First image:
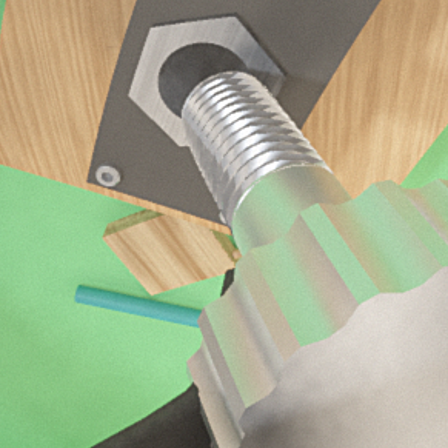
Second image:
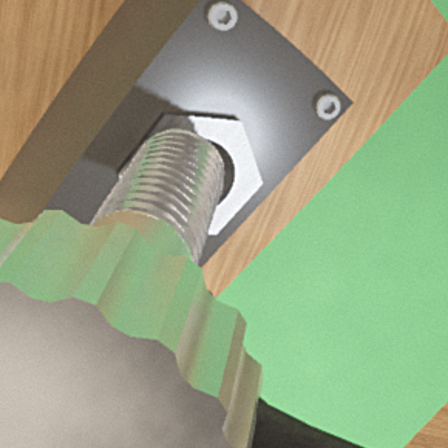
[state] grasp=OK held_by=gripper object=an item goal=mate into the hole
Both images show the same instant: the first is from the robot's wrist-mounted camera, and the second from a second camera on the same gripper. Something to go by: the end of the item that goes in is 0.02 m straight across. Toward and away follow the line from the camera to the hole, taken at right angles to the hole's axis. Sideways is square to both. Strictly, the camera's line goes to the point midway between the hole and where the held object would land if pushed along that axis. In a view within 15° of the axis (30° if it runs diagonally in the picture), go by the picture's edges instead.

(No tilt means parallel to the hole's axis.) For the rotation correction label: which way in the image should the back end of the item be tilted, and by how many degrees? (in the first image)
Left, 21.7°
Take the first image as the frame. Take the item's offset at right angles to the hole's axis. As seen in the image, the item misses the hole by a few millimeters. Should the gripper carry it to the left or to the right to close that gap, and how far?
To the left, 6.4 mm
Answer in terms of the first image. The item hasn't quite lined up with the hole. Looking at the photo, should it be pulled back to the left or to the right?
It should be pulled back to the left.
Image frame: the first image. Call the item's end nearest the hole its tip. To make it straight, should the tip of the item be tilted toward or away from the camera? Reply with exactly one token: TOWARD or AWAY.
TOWARD
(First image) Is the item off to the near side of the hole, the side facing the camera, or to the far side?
far
